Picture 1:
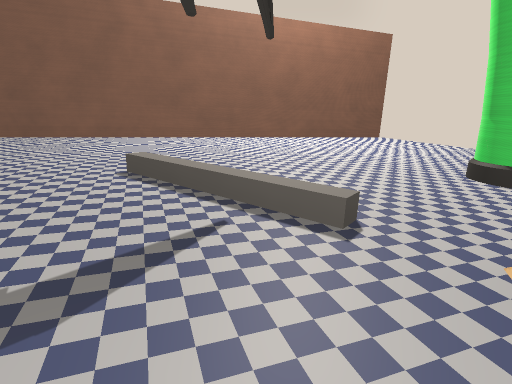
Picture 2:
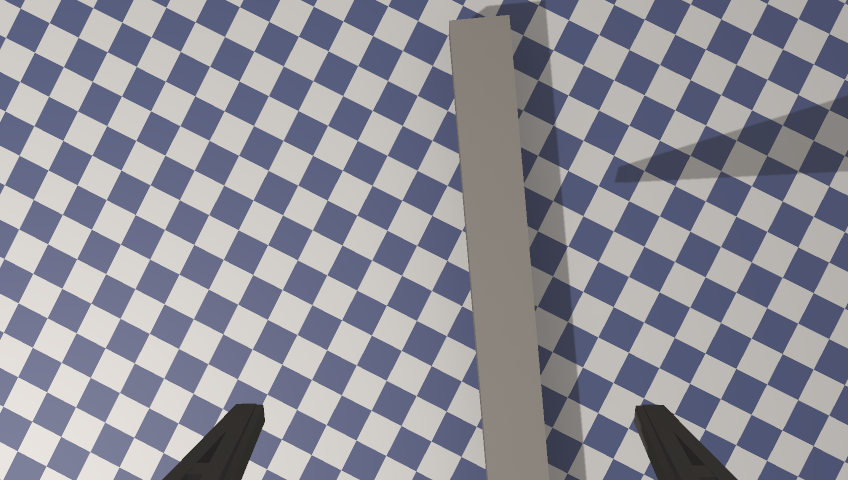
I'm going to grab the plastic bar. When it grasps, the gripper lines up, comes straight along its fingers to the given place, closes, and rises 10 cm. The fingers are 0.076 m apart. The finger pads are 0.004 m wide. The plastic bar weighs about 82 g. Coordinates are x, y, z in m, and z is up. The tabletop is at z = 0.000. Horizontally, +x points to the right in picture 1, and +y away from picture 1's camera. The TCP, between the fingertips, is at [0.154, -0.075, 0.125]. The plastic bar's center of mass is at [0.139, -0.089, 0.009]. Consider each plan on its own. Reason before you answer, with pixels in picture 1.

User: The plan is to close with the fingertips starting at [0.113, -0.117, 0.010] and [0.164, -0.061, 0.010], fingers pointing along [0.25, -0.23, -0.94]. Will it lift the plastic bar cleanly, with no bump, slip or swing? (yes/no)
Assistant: Open fingertips: [173, 185] and [246, 172]
Their height above the table: 0.010 m
Way in: clear.
The fingers overlap it by 0.010 m from their tips.
Width at the pads: 0.021 m
Once gripped, the pads press on it about 5° from head-on.
Weight: about 82 g
Center of mass: [214, 178]
The pads can hold that.
Answer: yes

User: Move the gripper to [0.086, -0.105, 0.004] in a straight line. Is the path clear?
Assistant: Path of the gripper's tip: [236, 27] to [143, 188]
Height above the table: 0.125 m to 0.004 m
After 0.124 m, a finger hits the plastic bar at [198, 163].
Answer: No.
